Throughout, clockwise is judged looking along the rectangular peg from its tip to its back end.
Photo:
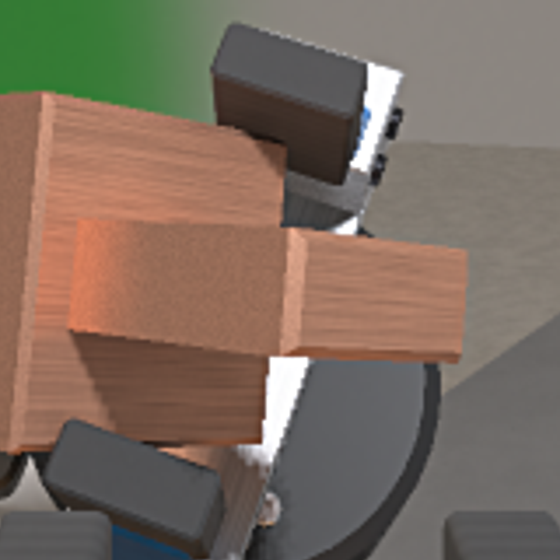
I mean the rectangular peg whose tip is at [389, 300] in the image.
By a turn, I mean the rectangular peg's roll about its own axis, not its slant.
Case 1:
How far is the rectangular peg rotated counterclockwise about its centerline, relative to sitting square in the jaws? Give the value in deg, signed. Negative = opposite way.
22
